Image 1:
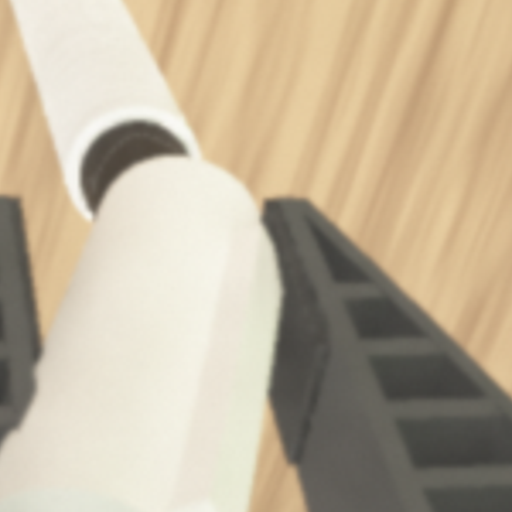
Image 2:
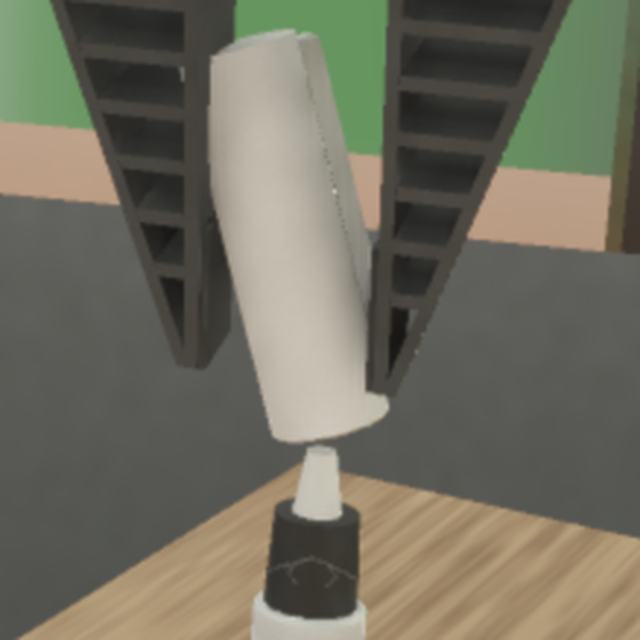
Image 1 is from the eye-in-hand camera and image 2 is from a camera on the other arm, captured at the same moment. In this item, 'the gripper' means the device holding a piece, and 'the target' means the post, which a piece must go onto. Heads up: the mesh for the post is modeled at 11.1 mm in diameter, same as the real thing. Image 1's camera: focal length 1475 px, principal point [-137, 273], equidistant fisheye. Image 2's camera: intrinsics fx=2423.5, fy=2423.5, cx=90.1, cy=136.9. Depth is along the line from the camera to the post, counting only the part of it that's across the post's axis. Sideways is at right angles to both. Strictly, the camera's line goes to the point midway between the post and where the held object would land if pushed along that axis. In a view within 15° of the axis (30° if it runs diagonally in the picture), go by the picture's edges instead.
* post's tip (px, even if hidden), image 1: [170, 262]
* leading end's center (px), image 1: [180, 232]
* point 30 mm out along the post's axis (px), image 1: [248, 468]
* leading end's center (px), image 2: [330, 423]
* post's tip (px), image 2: [321, 450]
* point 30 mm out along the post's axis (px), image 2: [341, 197]
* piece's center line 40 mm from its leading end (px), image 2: [248, 92]
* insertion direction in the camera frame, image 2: [-0.05, 0.98, 0.19]
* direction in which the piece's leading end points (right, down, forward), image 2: [0.25, 0.96, 0.11]
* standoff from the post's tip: 2.2 mm
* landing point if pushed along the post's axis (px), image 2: [329, 441]
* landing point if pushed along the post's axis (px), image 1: [175, 220]

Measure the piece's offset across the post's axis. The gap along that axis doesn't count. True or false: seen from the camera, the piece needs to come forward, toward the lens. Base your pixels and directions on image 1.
False
